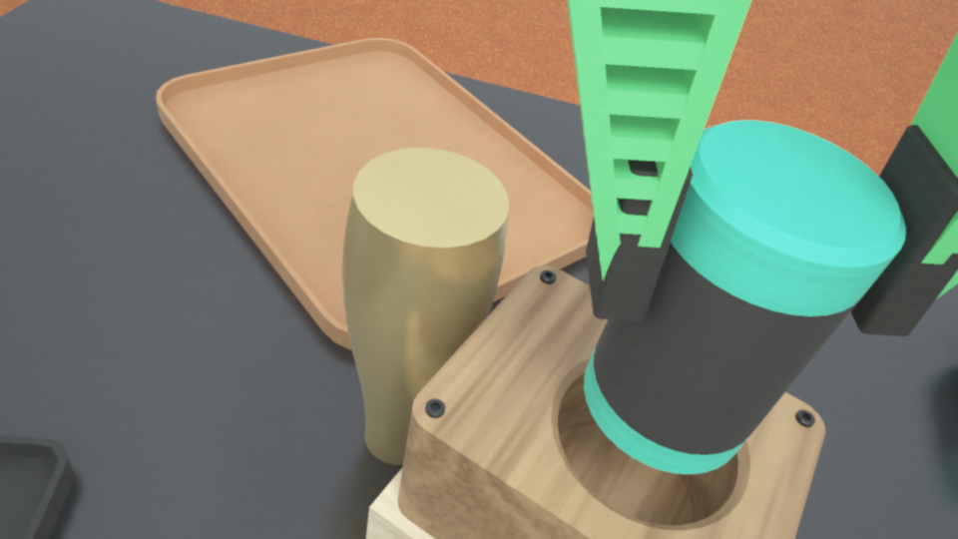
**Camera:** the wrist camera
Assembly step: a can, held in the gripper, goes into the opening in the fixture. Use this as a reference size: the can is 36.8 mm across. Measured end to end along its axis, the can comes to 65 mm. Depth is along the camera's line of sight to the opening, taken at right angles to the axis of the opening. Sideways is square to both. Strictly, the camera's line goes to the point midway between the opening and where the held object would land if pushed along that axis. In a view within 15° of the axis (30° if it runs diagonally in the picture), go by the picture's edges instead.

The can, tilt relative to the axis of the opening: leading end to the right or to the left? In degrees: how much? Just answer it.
0 degrees
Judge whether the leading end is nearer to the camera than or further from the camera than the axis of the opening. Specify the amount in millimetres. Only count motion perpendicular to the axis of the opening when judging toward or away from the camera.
further, 1.7 mm
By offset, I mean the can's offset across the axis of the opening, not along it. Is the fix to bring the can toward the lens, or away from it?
Toward the lens, 1.7 mm.
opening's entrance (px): (650, 431)
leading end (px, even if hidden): (660, 404)
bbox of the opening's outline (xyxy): [560, 357, 741, 521]
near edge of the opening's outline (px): (610, 499)
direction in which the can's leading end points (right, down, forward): [-0.17, 0.70, 0.69]
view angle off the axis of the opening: 39 degrees
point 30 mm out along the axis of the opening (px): (699, 351)
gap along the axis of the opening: 8.2 mm
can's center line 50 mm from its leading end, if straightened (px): (756, 242)
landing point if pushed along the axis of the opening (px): (648, 424)
